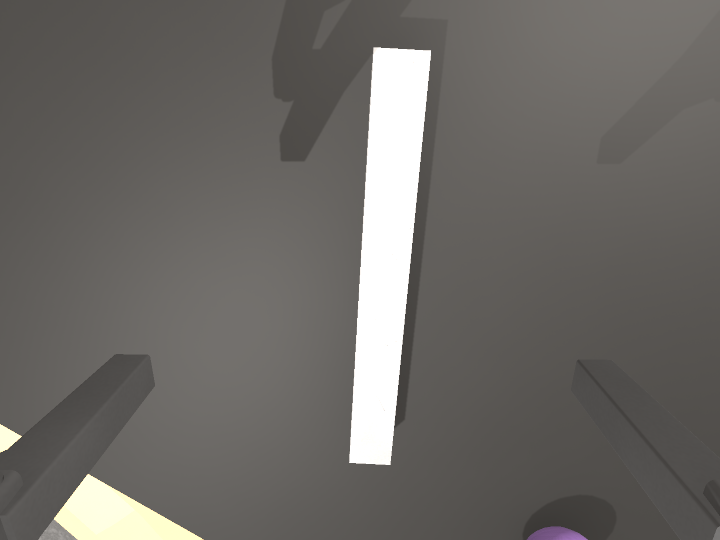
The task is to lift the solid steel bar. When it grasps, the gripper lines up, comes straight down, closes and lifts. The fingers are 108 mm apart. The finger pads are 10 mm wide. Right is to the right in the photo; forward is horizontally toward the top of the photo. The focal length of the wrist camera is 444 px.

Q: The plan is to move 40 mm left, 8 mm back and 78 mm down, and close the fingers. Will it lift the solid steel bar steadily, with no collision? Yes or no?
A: No

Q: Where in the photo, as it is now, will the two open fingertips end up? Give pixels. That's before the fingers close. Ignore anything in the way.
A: [144, 286] and [395, 288]

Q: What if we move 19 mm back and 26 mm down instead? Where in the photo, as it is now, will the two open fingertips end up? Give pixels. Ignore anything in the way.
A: [197, 378] and [528, 382]

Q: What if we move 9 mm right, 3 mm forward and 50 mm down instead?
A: [238, 287] and [538, 290]
